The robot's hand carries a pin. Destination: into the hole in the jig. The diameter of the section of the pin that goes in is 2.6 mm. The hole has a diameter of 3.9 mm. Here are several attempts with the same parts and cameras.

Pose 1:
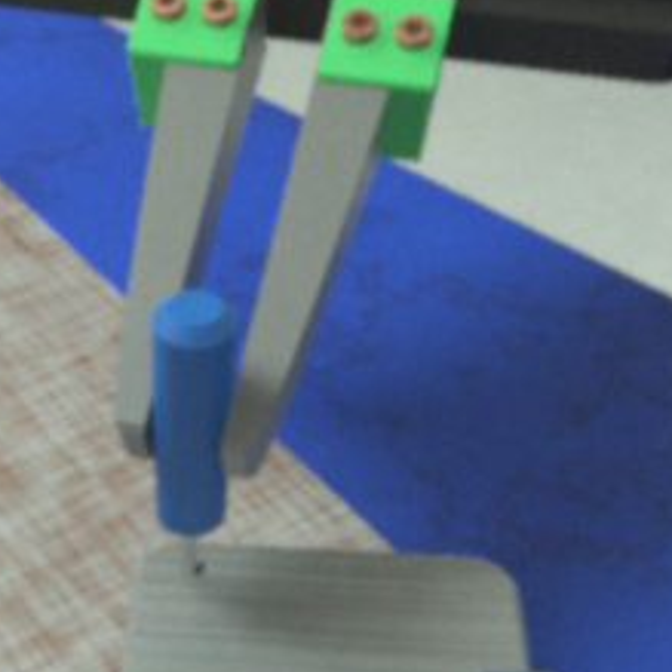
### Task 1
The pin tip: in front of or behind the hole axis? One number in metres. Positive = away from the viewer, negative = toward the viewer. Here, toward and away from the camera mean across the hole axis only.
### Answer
-0.003
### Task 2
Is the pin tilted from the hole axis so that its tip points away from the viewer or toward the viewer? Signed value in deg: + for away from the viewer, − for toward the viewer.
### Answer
2

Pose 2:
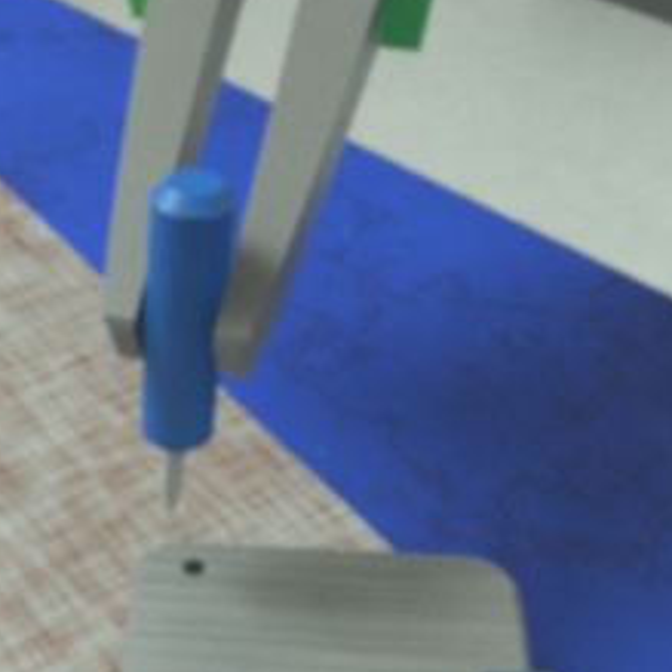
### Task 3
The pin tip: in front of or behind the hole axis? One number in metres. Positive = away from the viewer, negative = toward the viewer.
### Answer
0.001
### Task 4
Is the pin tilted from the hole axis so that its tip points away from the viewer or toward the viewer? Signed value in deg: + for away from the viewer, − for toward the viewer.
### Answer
-4

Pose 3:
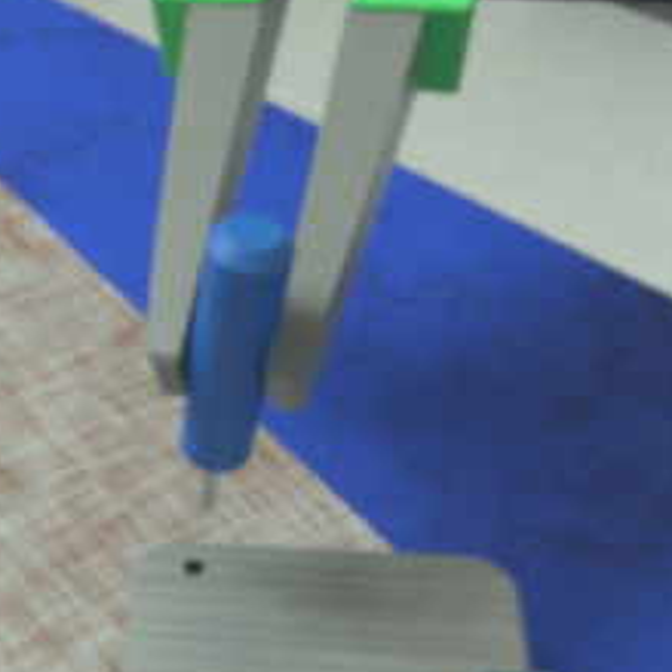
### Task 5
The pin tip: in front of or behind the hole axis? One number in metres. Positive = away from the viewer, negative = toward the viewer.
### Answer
0.003
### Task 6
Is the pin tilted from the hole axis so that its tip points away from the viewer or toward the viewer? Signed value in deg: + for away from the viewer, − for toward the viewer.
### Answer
4

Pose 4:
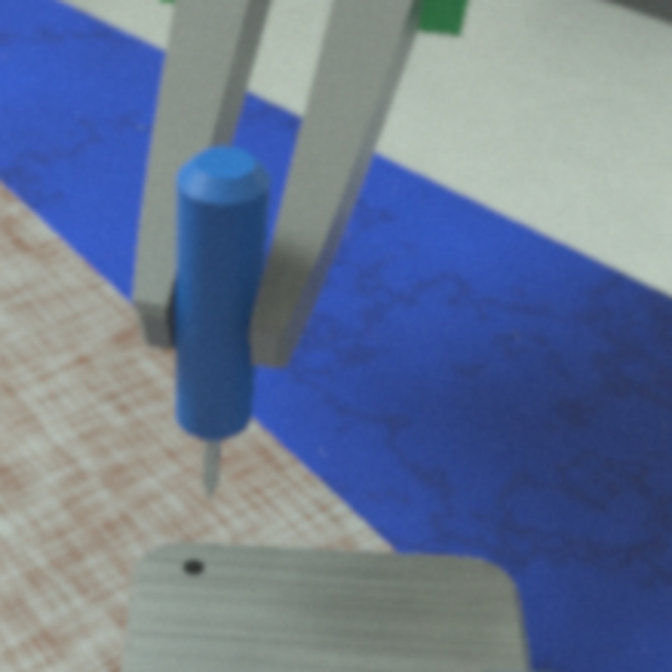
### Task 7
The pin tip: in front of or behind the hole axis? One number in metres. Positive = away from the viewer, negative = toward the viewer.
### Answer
-0.002
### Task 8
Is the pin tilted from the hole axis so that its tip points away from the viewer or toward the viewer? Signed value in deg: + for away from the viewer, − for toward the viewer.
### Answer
0

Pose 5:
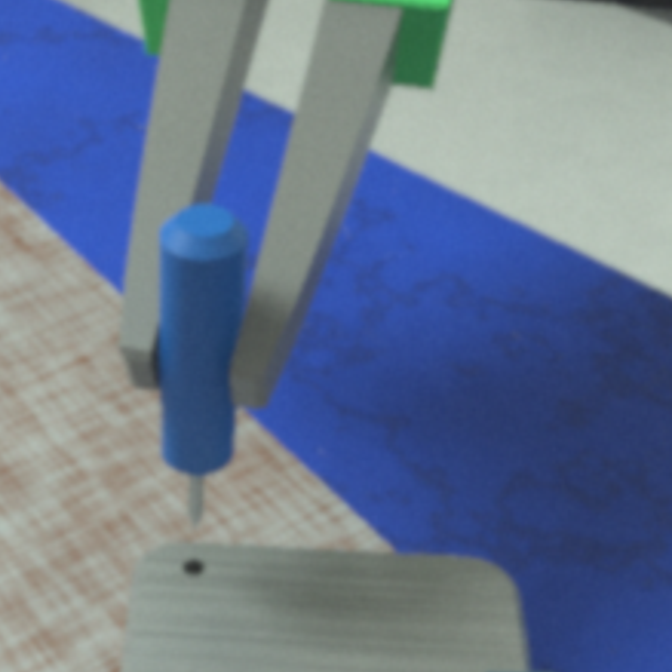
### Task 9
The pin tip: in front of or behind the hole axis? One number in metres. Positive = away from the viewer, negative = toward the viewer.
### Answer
0.000
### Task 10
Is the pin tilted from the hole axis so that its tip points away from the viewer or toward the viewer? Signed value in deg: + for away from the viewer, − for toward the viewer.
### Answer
0
